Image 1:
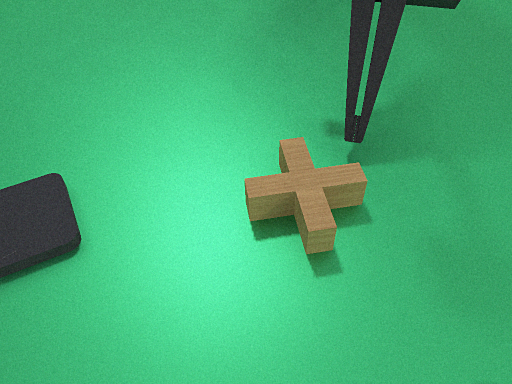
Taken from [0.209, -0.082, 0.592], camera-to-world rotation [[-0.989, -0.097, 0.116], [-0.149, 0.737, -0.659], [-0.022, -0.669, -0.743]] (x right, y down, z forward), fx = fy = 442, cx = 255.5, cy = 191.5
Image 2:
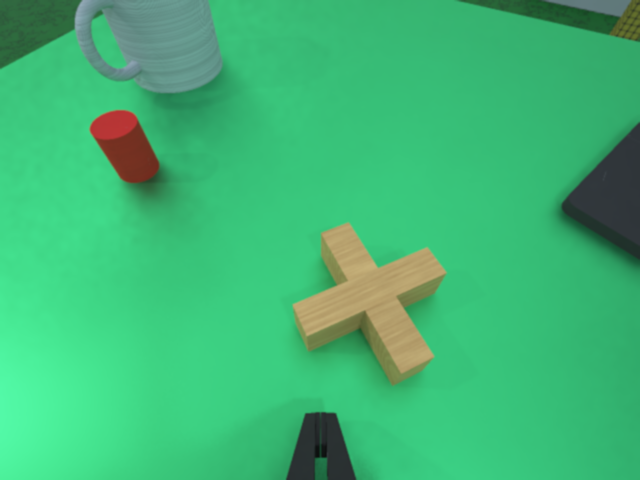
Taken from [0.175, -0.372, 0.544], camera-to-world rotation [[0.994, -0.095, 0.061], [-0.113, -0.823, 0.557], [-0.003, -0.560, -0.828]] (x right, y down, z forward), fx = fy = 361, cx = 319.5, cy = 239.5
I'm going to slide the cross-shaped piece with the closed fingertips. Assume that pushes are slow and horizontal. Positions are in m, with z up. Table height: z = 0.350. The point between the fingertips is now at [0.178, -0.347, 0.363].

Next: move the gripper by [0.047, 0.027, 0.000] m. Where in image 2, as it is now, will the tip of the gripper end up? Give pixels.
[407, 348]

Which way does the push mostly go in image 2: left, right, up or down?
right

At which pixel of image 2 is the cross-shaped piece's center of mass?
[369, 298]

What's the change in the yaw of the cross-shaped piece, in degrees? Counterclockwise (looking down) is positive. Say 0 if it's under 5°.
20

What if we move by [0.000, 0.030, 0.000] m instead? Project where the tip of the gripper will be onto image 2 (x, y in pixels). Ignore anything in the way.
[313, 351]
